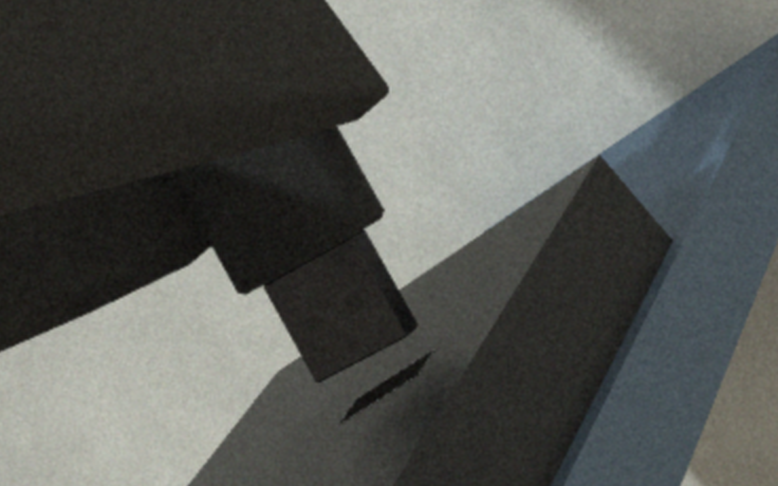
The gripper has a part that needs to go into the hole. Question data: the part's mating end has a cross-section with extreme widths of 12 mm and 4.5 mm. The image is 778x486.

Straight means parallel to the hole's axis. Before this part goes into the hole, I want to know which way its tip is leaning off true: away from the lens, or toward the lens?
Toward the lens
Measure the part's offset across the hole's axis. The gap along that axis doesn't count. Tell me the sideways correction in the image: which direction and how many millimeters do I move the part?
Left, 0.7 mm
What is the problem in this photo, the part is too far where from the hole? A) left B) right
B
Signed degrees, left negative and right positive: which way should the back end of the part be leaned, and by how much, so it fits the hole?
-12°
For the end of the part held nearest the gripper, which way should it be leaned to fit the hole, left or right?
left
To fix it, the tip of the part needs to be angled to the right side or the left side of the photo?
It needs to be angled to the right side.
